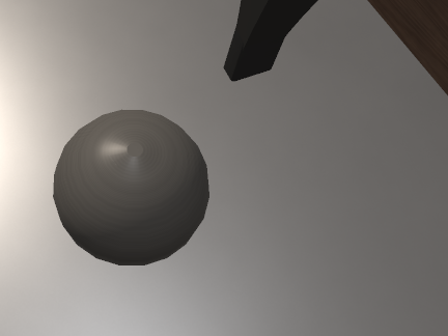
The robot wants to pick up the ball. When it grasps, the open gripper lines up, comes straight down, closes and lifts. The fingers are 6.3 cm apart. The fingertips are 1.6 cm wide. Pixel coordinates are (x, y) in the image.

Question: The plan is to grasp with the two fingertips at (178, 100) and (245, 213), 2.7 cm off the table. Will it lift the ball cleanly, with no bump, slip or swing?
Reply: No
